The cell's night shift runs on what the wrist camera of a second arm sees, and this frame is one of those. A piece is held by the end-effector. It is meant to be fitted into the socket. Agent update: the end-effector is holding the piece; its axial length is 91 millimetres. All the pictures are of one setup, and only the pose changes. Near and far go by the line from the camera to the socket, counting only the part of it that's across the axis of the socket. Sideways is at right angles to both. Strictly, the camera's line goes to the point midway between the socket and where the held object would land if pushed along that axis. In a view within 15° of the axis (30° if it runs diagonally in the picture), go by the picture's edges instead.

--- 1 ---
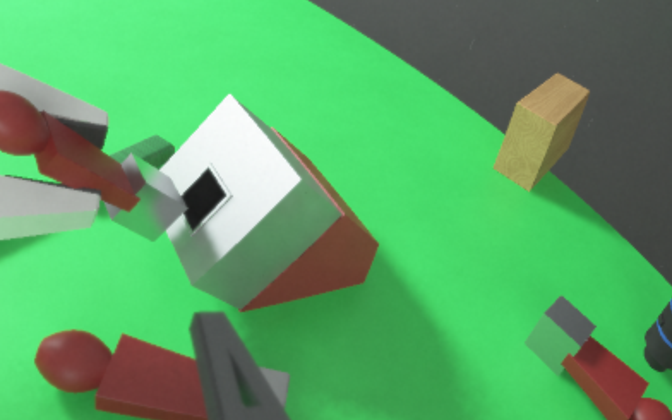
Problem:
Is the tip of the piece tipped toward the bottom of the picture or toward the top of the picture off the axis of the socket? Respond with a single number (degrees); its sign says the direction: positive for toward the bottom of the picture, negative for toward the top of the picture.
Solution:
0

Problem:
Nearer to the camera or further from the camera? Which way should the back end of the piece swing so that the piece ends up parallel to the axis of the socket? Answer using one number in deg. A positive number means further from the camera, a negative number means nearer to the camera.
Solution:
1

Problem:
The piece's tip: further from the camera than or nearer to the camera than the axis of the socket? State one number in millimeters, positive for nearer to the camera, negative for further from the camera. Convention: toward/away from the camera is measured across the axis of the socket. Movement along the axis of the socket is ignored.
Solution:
-5.1

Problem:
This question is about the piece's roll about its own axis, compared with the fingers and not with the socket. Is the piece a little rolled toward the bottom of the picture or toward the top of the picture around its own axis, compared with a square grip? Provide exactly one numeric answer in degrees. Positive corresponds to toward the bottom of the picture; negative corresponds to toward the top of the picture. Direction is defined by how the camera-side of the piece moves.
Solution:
-29

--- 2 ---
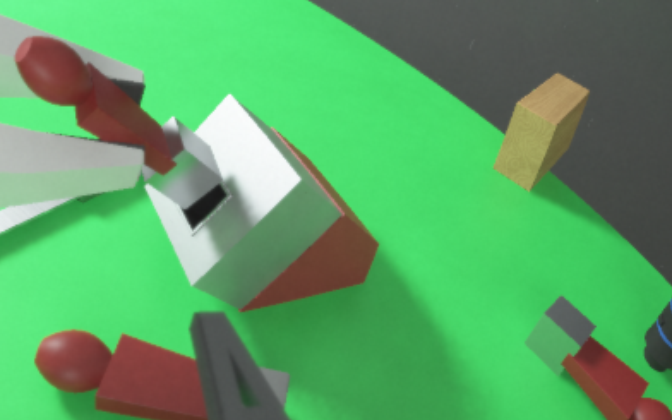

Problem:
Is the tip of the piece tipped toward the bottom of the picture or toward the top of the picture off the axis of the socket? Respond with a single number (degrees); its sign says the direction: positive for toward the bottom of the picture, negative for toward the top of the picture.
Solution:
3

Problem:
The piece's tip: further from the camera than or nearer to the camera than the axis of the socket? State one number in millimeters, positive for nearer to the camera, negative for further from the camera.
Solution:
1.4

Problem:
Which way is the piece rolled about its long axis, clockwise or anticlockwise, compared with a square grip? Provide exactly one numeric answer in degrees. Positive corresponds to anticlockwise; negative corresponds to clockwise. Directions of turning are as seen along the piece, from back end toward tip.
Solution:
16

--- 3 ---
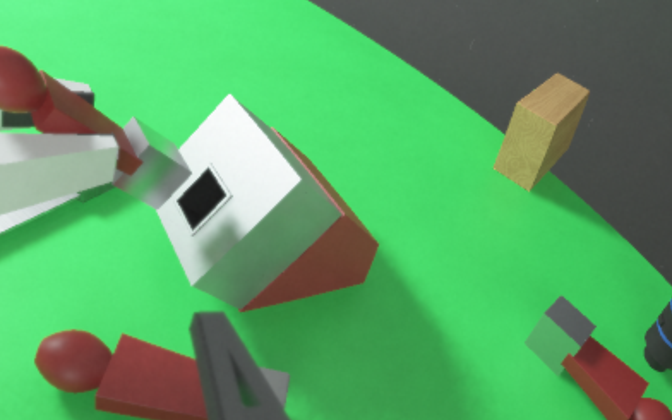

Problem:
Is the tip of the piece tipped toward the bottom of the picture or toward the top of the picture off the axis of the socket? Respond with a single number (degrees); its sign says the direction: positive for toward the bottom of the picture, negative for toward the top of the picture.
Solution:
0

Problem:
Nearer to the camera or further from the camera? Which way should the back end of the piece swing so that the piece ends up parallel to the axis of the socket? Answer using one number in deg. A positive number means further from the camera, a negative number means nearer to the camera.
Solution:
0

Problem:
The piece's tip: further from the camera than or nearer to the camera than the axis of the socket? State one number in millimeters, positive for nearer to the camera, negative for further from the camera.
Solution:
0.0

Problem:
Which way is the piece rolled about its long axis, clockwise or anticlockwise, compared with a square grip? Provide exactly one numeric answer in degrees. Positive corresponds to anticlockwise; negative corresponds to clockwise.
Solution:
0

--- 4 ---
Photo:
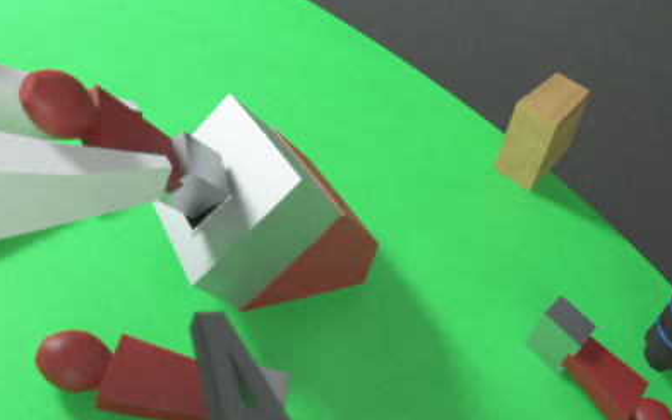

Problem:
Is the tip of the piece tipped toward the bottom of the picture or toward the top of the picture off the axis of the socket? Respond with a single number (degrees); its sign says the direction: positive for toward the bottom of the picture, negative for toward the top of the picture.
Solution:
-3

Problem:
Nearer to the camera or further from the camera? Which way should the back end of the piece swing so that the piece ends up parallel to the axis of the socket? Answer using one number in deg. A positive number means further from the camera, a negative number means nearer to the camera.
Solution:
2

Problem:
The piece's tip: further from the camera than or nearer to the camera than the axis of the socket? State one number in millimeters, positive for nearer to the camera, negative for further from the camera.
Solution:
1.7

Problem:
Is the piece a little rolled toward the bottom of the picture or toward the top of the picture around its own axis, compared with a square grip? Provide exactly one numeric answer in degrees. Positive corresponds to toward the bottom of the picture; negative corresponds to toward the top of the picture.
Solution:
19

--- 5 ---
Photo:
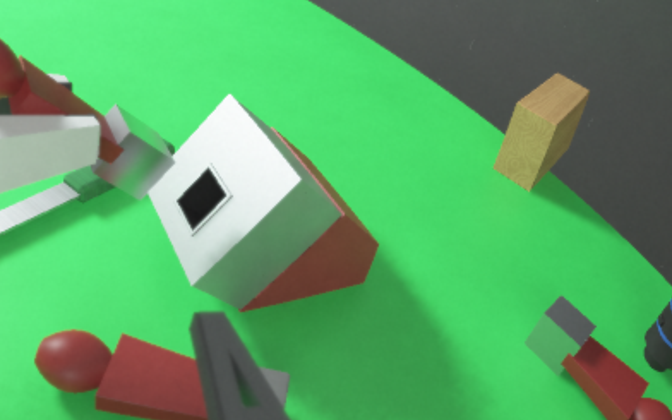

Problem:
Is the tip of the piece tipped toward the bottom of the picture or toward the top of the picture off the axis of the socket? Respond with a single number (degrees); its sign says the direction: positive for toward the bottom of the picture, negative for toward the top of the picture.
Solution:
0

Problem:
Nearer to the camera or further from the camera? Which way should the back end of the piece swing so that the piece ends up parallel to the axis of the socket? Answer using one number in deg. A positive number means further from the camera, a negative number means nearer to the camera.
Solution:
0

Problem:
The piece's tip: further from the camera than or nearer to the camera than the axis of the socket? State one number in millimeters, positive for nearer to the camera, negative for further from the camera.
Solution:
0.1

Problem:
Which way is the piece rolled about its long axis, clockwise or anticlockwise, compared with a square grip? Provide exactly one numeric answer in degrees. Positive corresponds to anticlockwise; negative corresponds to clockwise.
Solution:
-6

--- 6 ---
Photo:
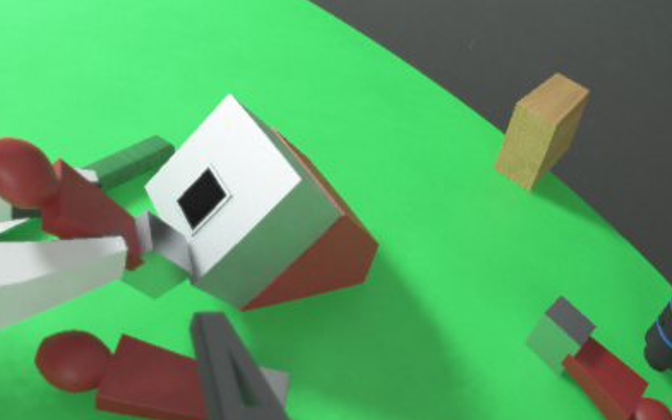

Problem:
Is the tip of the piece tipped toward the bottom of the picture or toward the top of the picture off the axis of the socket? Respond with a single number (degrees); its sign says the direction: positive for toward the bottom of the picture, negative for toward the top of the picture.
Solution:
4

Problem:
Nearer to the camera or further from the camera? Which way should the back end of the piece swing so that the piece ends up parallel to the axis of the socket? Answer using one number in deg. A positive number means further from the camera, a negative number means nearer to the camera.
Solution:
-2

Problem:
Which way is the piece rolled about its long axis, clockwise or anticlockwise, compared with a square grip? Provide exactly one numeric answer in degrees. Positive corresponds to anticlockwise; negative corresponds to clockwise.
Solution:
-11

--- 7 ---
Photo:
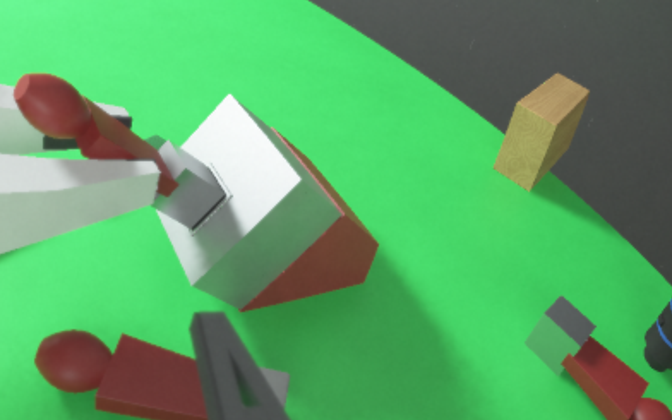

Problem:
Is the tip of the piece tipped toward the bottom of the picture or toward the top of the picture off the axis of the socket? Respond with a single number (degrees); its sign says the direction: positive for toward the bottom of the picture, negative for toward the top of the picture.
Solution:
0

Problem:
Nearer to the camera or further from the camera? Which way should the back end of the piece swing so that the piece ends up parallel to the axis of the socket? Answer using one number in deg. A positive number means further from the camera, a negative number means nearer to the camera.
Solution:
0

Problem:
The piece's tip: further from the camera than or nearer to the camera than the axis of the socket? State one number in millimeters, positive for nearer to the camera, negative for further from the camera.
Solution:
-0.1

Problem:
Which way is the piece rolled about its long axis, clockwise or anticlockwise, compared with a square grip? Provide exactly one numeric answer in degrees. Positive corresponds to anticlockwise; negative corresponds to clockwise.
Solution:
0

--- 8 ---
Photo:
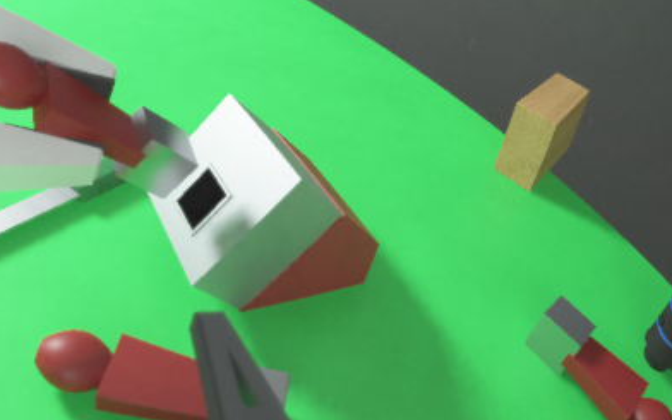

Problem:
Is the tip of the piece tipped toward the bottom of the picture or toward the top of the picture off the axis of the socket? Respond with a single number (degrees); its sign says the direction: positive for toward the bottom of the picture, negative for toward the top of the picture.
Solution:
-4

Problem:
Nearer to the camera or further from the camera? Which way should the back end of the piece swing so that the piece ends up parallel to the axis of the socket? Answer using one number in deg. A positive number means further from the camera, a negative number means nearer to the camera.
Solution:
-2

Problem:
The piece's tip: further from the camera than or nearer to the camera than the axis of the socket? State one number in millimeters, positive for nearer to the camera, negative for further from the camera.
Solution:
1.9

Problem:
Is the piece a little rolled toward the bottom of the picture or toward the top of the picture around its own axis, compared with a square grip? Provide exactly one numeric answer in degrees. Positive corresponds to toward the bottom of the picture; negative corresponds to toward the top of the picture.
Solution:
-22
